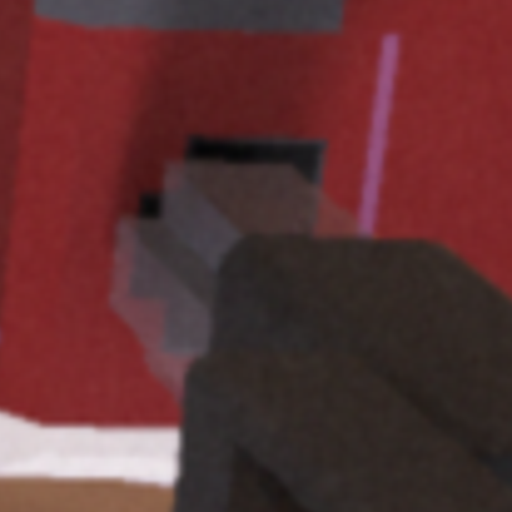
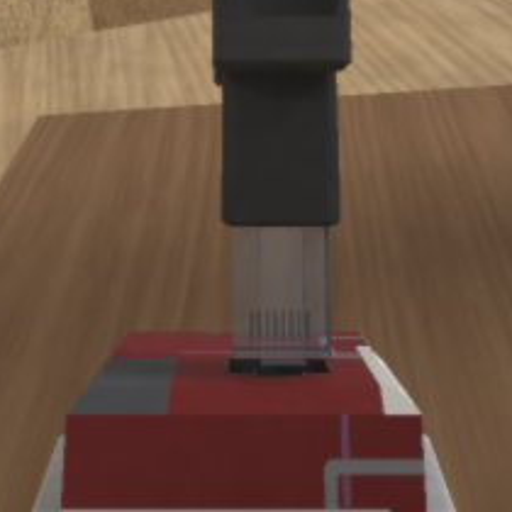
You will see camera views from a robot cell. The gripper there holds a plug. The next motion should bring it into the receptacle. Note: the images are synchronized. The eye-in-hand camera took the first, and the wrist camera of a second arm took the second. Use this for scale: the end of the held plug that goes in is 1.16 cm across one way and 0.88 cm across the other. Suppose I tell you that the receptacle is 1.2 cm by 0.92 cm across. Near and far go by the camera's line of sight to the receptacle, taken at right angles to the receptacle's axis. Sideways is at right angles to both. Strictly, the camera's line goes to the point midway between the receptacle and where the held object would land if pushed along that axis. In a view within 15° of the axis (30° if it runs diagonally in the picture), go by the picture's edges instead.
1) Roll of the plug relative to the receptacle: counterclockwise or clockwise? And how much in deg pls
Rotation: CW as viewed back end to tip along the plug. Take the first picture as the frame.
0 degrees
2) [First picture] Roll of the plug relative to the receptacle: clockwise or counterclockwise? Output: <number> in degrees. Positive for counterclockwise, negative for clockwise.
0
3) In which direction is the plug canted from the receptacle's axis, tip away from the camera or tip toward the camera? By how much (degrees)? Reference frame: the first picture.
Away, 3 degrees
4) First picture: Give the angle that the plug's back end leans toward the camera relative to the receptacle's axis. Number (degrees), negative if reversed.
+3
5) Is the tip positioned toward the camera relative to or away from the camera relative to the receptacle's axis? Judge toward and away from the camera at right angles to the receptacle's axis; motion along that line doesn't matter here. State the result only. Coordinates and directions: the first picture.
Toward
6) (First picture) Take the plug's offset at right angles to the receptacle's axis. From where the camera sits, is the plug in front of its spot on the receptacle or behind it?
in front
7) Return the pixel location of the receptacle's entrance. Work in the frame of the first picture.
(243, 247)
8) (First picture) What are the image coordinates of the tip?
(215, 262)
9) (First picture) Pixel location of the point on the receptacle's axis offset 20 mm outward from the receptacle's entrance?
(418, 393)
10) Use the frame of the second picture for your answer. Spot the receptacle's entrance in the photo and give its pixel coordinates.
(277, 365)
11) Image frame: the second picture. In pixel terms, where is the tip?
(280, 353)
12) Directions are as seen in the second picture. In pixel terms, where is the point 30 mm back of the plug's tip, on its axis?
(278, 97)
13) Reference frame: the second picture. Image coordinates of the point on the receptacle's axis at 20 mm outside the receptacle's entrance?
(275, 192)
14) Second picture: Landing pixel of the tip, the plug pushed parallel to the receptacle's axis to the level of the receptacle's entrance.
(281, 369)
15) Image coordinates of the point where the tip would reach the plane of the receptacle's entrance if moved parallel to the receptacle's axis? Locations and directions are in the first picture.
(202, 251)
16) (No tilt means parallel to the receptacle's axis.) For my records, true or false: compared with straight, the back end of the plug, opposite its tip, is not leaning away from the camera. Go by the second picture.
True
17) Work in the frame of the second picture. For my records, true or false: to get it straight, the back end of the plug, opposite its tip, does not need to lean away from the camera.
False
